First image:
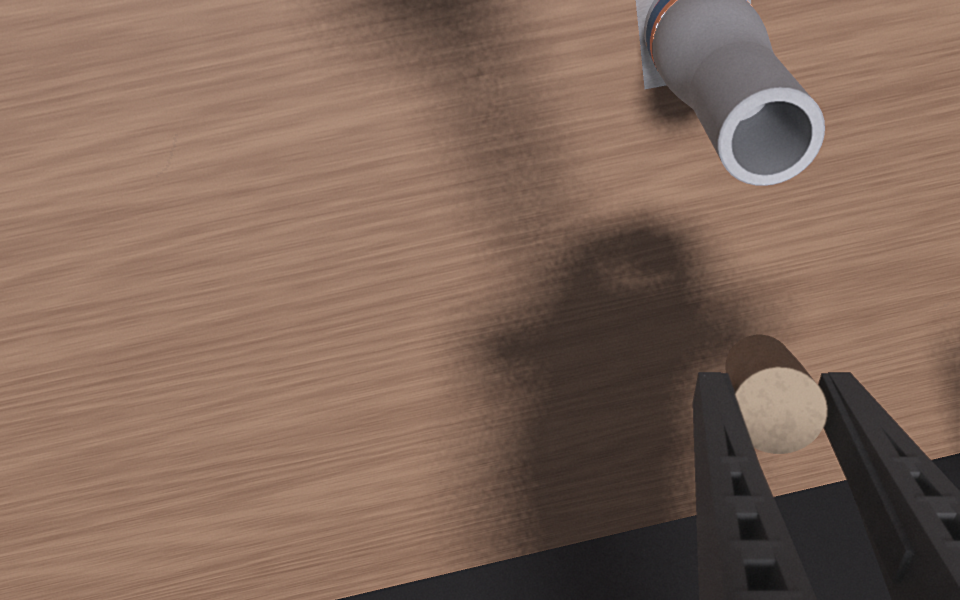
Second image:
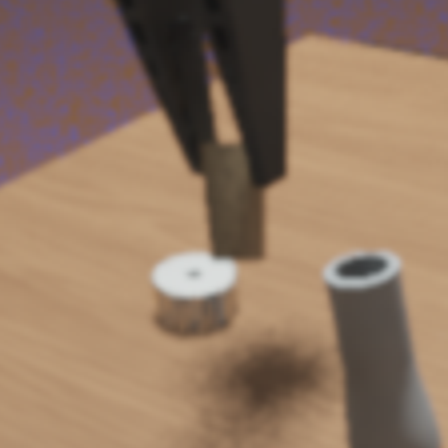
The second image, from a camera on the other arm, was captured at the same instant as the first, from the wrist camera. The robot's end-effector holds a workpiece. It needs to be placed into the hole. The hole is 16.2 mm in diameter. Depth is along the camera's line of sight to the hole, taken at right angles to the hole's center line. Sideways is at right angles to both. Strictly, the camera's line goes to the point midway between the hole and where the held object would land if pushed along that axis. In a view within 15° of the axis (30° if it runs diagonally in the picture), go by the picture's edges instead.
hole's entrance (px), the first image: (771, 139)
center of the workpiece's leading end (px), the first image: (758, 365)
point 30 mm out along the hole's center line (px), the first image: (819, 208)
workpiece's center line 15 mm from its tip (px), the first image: (768, 387)
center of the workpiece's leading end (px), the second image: (238, 261)
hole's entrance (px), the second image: (361, 267)
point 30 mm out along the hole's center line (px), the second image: (343, 167)
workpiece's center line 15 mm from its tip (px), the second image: (235, 200)
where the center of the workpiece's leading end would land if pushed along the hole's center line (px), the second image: (255, 335)
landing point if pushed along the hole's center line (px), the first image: (734, 309)
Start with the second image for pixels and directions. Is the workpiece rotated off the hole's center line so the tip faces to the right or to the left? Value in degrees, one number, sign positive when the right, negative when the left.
-8
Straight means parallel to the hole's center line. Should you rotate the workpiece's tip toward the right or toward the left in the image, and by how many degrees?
Toward the right, 8°
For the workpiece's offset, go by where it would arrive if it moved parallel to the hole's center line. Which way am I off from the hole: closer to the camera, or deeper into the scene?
Closer to the camera.
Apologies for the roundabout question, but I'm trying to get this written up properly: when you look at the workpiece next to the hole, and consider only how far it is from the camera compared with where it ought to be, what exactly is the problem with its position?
It's too close to the camera
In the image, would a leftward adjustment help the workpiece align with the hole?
No
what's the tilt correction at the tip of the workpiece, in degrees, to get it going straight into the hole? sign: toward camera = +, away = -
-22°
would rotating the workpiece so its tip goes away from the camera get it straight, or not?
yes
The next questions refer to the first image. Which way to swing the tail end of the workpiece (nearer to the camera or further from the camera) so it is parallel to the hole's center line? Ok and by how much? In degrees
24° further
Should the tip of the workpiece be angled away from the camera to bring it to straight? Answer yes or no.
no
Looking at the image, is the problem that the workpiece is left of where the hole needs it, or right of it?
It's left of it.
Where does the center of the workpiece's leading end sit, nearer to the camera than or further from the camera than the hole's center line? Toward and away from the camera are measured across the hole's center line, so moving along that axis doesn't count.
further
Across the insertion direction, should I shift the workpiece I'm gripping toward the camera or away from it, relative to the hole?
I should shift it toward the camera.
